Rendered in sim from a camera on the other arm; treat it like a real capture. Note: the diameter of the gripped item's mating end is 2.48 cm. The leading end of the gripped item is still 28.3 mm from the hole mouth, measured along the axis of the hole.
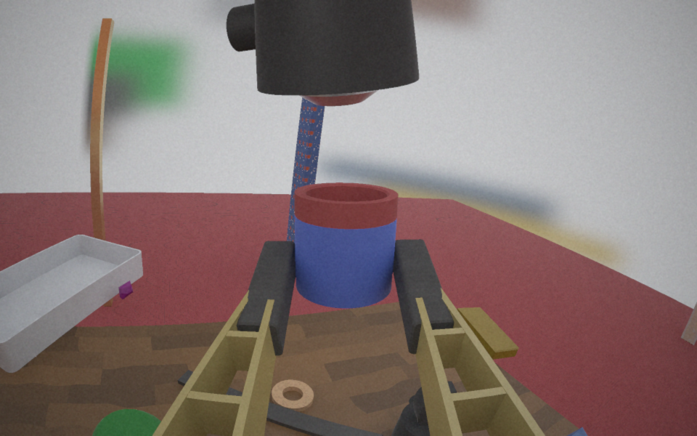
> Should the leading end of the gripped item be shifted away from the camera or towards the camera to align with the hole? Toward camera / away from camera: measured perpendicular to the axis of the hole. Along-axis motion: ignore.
Away

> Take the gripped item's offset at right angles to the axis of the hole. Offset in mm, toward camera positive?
9.3 mm

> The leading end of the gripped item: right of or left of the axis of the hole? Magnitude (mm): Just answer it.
Left, 2.9 mm

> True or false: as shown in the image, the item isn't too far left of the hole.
False

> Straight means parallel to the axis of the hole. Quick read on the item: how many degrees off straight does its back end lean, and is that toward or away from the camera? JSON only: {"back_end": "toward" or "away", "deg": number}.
{"back_end": "toward", "deg": 15.2}

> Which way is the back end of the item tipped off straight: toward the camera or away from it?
The back end is tipped toward the camera.

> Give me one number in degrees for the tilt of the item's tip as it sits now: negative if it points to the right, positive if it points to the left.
-5.3°

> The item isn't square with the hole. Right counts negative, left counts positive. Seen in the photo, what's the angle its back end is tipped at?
5.3°
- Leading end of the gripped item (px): (339, 100)
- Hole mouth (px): (346, 191)
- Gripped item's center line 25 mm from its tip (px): (333, 12)
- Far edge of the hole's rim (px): (346, 184)
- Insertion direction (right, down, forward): [-0.03, 0.96, 0.27]
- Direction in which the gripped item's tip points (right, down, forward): [0.06, 0.86, 0.51]
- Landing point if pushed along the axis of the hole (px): (336, 197)
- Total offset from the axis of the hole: 9.7 mm
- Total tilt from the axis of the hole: 16.1°
